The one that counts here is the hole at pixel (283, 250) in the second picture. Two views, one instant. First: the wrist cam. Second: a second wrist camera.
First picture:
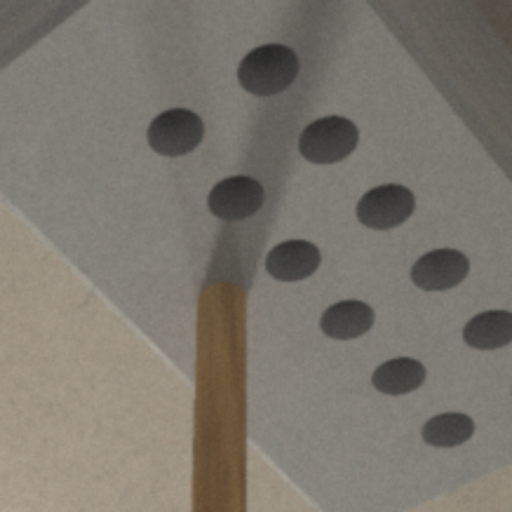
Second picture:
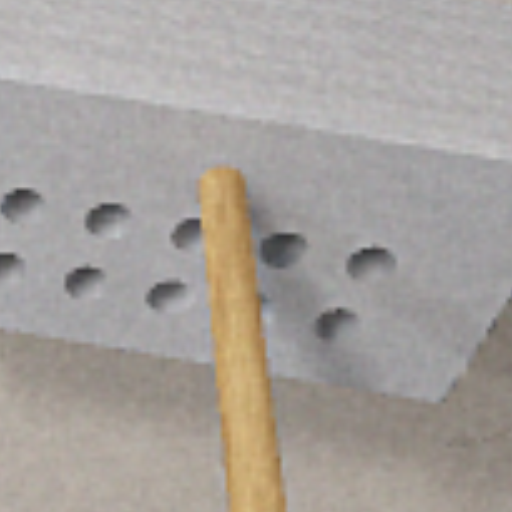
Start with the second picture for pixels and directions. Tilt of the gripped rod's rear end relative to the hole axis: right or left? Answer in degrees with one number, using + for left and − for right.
-1.8
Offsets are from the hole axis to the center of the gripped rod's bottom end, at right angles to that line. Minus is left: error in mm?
-5.0 mm
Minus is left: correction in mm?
5.0 mm
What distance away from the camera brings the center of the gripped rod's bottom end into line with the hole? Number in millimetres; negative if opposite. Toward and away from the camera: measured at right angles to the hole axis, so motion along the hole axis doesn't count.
+9.2
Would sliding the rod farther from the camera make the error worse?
No
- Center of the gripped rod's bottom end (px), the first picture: [221, 301]
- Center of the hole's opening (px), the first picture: [235, 198]
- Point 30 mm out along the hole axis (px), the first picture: [247, 448]
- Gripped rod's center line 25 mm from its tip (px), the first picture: [218, 501]
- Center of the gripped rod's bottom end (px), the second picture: [221, 183]
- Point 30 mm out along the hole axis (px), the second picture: [305, 489]
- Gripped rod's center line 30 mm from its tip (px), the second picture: [247, 419]
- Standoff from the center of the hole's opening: 0.2 mm
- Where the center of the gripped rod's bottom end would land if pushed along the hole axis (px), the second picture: [221, 182]
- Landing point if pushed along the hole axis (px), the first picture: [221, 299]
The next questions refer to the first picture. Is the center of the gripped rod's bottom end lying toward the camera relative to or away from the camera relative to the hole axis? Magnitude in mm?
Away, 10.4 mm
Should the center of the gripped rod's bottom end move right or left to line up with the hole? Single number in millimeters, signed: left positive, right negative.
-1.4
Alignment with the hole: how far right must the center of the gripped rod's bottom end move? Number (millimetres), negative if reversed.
+1.4
